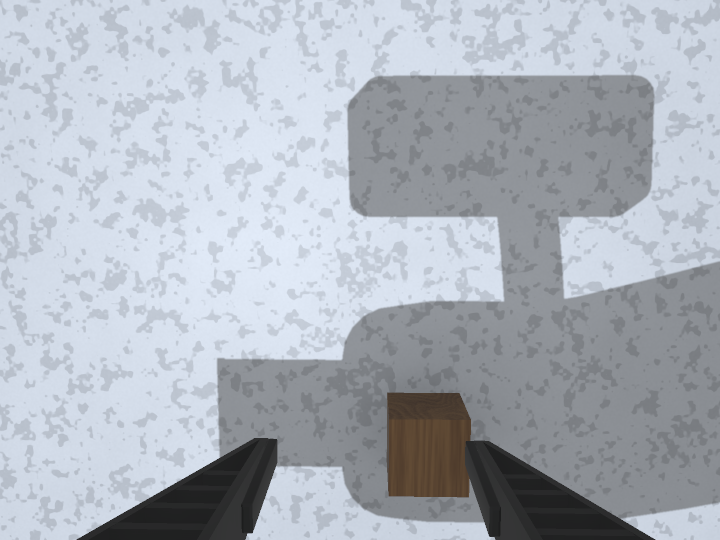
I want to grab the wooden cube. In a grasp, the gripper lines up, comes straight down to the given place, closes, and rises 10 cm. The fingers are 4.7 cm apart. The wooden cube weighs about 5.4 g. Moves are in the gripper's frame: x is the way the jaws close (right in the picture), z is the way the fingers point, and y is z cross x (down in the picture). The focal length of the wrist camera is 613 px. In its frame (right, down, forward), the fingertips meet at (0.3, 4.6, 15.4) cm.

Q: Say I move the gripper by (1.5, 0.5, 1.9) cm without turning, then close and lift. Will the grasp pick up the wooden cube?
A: Yes.
